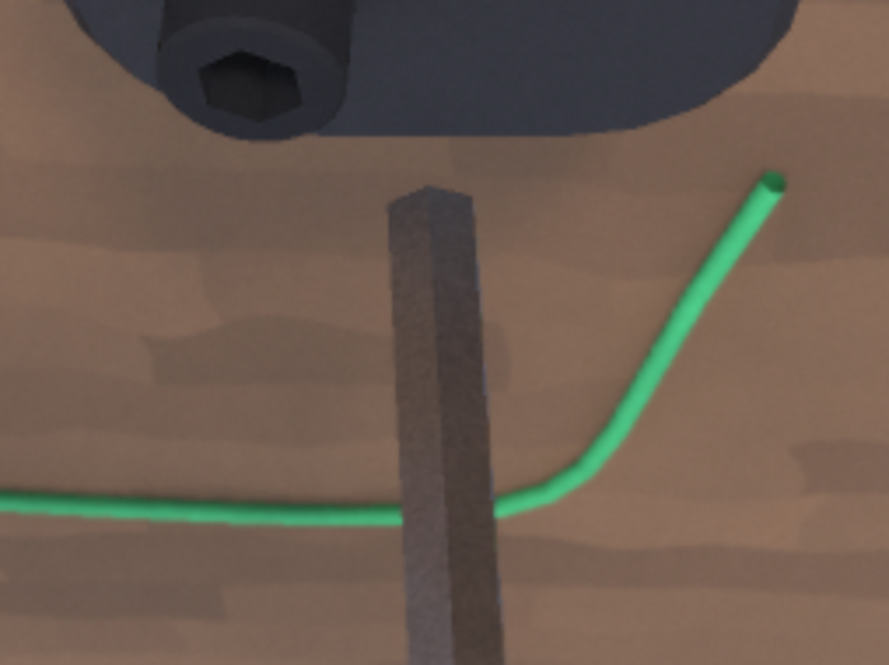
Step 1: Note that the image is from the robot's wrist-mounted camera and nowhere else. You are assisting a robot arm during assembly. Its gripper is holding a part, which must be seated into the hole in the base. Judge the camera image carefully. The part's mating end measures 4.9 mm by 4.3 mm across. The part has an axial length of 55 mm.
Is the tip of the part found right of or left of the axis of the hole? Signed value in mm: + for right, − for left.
9.5
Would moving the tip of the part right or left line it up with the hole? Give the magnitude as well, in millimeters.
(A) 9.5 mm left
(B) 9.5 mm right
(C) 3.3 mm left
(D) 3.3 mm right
A
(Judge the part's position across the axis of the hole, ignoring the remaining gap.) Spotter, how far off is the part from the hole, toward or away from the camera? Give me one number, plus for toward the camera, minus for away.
-3.1 mm
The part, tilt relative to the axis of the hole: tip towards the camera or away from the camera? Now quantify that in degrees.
Towards, 1.9°
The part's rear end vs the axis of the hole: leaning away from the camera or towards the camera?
Away
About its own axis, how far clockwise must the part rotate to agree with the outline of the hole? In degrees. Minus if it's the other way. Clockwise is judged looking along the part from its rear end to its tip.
0.0
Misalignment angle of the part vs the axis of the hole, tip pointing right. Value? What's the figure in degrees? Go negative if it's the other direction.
-6.0
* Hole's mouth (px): (250, 87)
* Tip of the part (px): (431, 209)
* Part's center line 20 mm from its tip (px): (452, 568)
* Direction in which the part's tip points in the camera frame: [-0.09, -0.90, 0.42]
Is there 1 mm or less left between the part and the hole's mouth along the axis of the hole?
No
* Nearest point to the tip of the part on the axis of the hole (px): (243, 149)
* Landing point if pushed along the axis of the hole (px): (435, 148)
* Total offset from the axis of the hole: 10.0 mm
